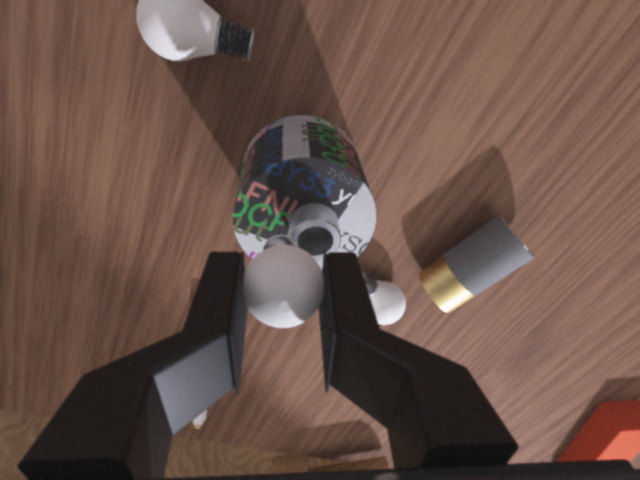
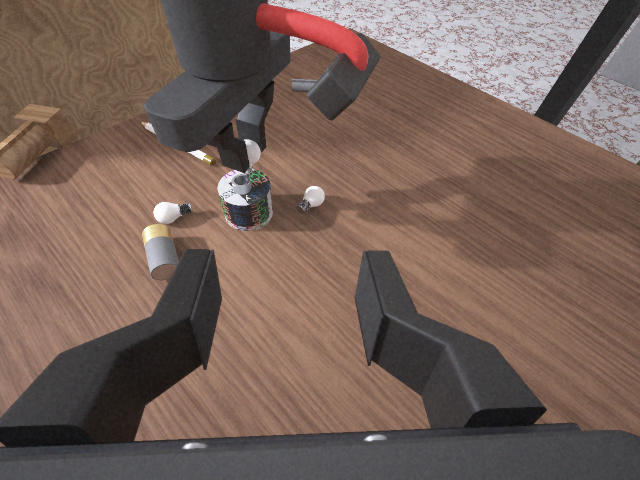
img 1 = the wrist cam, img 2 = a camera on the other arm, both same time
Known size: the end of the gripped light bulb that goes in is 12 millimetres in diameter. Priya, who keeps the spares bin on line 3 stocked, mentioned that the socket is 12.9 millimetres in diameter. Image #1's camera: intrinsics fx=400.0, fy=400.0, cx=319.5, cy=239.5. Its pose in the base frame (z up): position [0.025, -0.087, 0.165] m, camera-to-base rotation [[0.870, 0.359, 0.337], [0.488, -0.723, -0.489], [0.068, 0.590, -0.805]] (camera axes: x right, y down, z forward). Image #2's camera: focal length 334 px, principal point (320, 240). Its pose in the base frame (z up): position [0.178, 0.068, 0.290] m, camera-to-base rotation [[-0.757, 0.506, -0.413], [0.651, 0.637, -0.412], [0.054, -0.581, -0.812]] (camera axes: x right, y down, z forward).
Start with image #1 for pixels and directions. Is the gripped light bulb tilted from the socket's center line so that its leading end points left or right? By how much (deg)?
Left, 3.5 deg

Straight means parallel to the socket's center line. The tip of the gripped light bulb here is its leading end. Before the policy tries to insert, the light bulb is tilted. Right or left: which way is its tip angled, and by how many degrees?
Left, 3.5 degrees

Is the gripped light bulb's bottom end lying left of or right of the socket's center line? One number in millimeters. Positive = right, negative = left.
-12.2

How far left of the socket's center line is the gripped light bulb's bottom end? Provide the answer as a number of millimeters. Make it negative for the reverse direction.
12.2

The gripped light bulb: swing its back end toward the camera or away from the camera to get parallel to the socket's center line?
Away
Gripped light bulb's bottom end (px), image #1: (280, 249)
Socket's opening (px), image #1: (315, 241)
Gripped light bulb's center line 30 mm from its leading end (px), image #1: (284, 292)
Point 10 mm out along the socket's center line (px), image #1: (317, 259)
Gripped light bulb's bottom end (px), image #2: (245, 169)
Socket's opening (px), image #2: (240, 180)
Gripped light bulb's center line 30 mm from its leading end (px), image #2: (248, 149)
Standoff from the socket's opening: 3.6 mm
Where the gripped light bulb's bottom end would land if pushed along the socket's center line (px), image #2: (246, 172)
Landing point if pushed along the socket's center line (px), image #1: (280, 243)
